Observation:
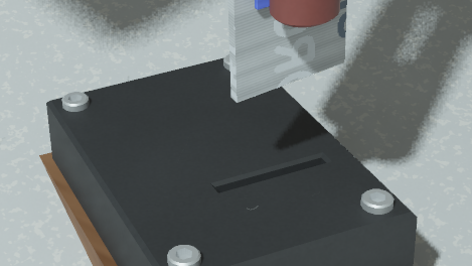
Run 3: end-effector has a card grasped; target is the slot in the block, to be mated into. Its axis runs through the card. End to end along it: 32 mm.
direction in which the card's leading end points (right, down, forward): [0.09, 0.81, 0.57]

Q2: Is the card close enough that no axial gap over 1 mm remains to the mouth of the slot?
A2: no
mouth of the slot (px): (271, 172)
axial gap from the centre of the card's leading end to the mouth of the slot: 24.7 mm
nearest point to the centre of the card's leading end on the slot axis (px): (272, 66)
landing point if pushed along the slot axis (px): (287, 187)

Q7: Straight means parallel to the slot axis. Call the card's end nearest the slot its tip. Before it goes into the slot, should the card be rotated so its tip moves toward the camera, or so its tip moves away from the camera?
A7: It should be rotated so its tip moves toward the camera.

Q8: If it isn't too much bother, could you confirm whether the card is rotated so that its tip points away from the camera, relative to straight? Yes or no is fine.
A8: Yes

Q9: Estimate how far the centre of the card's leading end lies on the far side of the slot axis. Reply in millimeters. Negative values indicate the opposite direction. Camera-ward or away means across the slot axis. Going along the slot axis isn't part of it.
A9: -5.2

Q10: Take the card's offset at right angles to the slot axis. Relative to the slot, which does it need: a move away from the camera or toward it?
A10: away
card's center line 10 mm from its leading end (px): (288, 35)
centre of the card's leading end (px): (288, 80)

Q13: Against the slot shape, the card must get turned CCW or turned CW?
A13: CW

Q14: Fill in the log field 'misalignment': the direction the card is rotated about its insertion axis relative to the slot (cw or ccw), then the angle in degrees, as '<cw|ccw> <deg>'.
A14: ccw 5
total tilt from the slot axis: 5 deg
